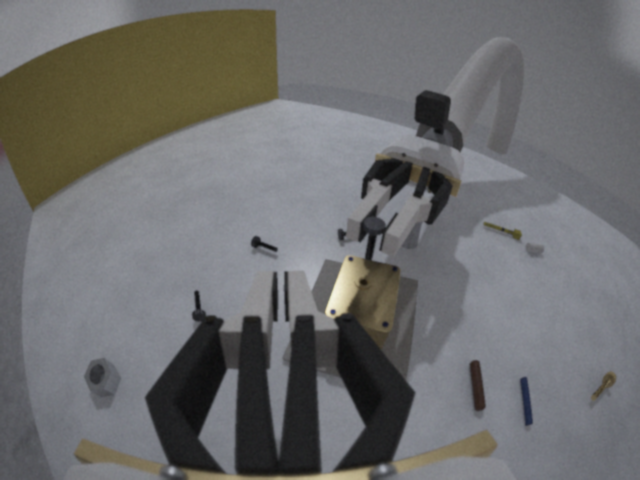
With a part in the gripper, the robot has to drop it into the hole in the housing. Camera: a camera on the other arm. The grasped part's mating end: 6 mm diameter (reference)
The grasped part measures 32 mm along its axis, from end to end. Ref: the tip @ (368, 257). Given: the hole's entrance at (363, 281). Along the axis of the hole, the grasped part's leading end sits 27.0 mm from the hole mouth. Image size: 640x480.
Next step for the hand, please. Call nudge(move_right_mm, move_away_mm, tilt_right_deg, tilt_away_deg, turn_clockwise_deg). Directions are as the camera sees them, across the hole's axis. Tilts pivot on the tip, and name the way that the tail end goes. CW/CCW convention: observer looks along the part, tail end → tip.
nudge(0.1, 0.1, 0, 0, 0)
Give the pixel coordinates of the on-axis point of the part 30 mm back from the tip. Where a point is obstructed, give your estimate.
(374, 225)
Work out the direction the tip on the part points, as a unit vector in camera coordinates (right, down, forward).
[-0.01, 0.74, 0.67]
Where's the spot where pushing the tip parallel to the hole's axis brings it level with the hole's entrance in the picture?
(363, 281)
